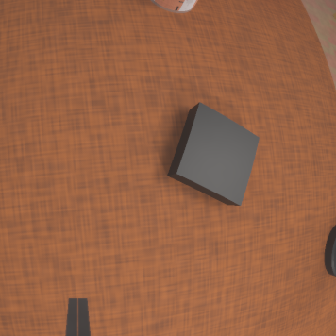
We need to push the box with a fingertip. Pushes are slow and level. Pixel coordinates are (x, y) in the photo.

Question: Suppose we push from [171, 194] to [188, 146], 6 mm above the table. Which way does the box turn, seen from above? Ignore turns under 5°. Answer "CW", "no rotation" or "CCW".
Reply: CW

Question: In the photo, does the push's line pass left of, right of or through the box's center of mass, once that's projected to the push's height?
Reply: Left of it

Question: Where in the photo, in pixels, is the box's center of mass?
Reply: [216, 155]

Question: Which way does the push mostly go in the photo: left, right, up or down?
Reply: up
